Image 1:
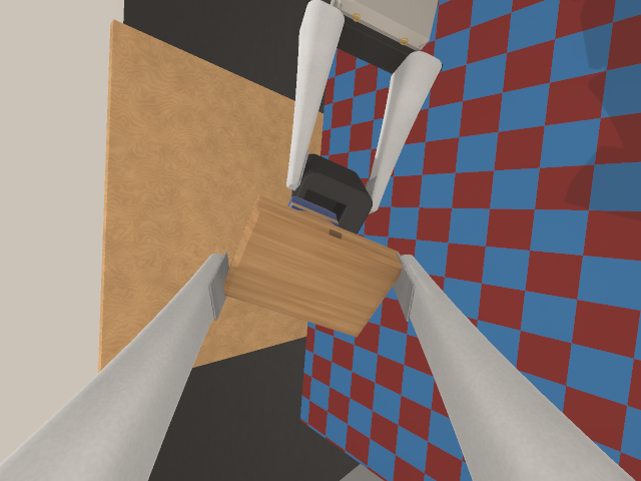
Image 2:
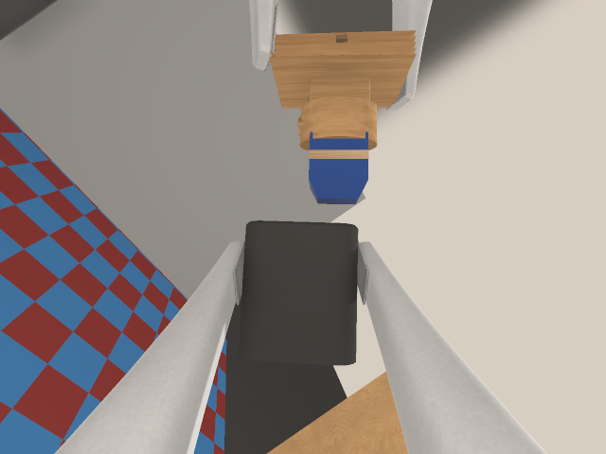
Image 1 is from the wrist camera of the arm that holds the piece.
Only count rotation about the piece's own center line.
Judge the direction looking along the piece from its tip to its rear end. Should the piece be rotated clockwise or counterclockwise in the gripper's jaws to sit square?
Clockwise
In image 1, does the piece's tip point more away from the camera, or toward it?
Away
